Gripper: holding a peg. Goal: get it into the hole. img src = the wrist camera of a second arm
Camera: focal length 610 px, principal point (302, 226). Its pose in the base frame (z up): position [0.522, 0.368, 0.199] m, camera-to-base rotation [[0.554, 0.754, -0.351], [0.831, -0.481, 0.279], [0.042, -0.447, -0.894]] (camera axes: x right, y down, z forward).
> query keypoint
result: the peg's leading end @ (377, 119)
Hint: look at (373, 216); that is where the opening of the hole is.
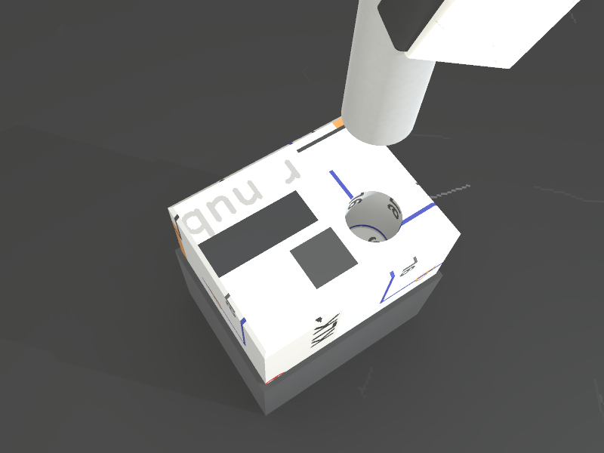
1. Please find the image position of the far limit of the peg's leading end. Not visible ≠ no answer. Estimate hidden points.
(383, 97)
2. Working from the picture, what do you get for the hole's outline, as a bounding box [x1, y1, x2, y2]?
[344, 191, 402, 242]
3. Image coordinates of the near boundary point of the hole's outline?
(366, 241)
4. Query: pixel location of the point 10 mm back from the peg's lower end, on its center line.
(386, 80)
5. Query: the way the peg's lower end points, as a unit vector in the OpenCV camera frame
[-0.04, 0.45, 0.89]
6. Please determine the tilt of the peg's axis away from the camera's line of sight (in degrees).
38
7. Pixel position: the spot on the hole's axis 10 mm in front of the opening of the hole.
(380, 193)
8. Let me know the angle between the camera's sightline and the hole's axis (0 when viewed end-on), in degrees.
29
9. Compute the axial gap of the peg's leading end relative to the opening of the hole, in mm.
35.6
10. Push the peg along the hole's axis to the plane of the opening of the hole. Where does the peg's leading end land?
(352, 216)
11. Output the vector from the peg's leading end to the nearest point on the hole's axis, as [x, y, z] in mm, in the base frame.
[2.5, 4.0, 0.0]
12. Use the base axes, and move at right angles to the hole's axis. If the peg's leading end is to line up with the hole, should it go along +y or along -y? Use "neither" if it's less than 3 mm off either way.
+y
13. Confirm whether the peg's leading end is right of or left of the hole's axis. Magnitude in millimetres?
4.5 mm left
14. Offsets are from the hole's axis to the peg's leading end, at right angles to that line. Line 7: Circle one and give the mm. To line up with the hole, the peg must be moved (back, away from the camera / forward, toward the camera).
Back, away from the camera, 1.4 mm
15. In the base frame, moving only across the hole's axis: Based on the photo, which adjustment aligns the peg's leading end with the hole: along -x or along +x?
+x
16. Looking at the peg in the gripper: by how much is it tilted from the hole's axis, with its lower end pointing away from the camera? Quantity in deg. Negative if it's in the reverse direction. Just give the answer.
0
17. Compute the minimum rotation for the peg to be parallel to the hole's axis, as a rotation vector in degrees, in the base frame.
[0, 0, 0]
